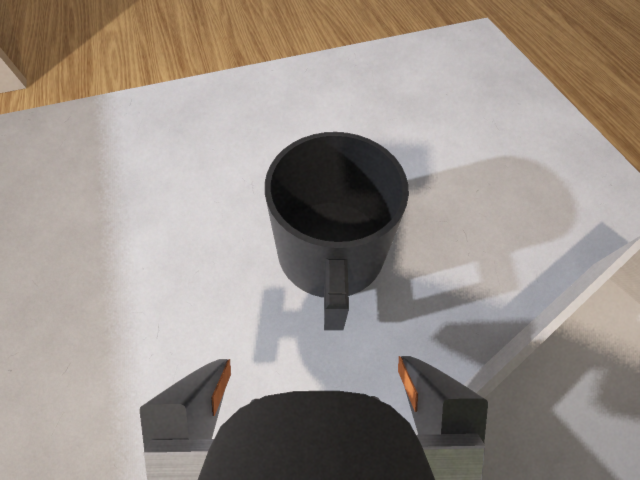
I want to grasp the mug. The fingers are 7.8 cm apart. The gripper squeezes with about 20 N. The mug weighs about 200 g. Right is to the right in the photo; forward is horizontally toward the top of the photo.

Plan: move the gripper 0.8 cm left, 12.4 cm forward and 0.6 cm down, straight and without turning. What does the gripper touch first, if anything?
The mug

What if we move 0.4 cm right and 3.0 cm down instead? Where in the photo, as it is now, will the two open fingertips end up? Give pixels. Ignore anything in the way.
[250, 375] and [394, 373]

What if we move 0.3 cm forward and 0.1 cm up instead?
[231, 360] and [398, 357]
